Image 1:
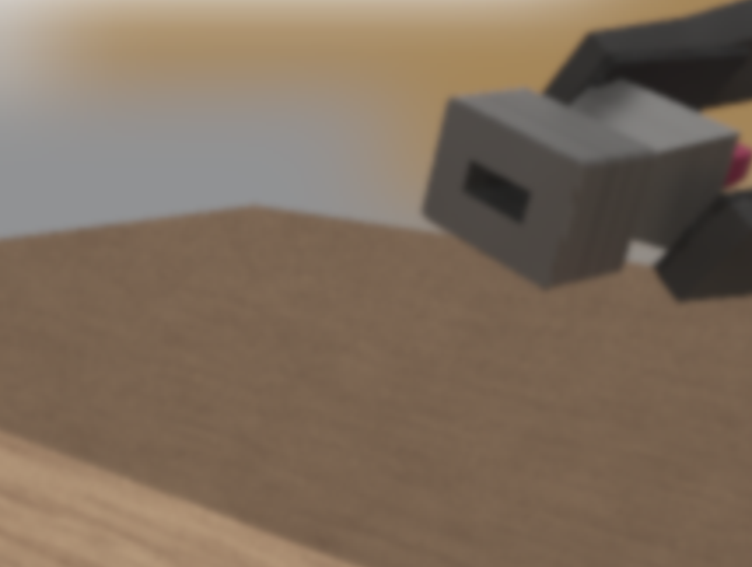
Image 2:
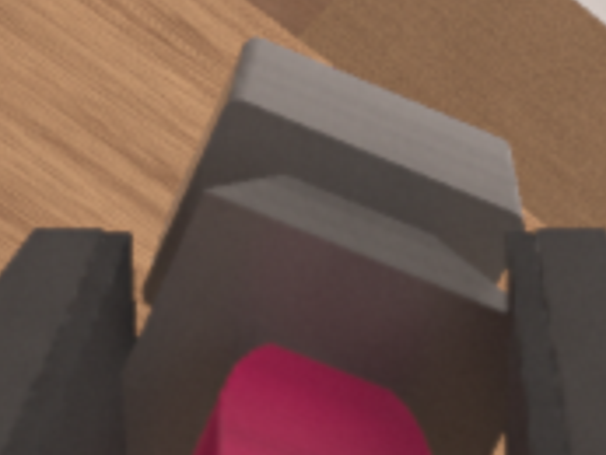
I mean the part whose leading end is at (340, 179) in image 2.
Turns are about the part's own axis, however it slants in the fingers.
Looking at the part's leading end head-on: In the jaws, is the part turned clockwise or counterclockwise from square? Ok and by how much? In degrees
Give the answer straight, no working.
Counterclockwise, 24°

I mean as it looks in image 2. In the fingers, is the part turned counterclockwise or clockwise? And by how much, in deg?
Clockwise, 24°

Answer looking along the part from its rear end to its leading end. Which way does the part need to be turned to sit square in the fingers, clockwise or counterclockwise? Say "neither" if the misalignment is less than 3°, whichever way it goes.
Counterclockwise

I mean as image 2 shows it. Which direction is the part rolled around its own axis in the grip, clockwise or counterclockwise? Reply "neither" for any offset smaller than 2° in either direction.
Clockwise
